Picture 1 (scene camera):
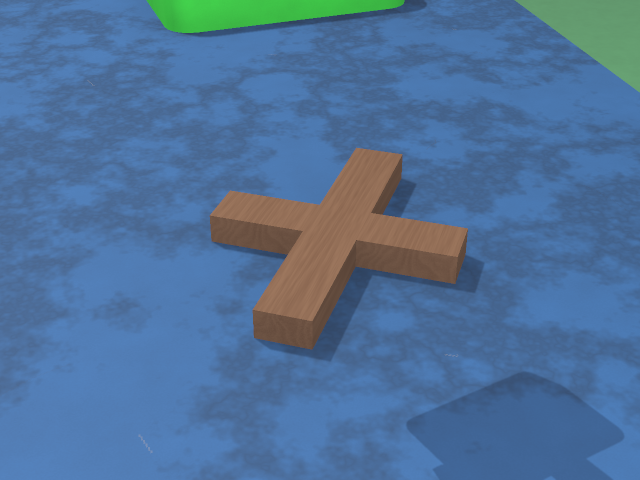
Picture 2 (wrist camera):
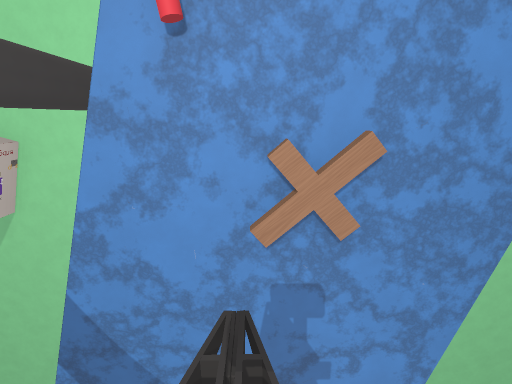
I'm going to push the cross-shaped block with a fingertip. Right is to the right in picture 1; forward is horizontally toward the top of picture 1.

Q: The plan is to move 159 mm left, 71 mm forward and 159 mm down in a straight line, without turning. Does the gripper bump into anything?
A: No.
